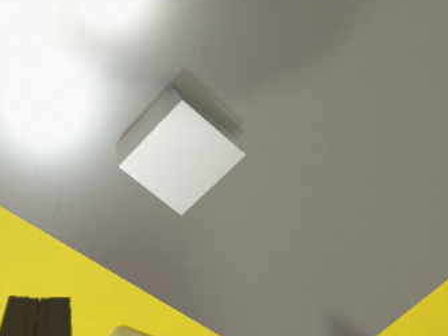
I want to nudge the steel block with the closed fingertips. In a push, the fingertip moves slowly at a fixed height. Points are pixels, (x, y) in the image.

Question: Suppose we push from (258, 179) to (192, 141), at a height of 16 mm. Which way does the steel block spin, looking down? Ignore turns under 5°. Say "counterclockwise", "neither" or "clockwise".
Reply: counterclockwise
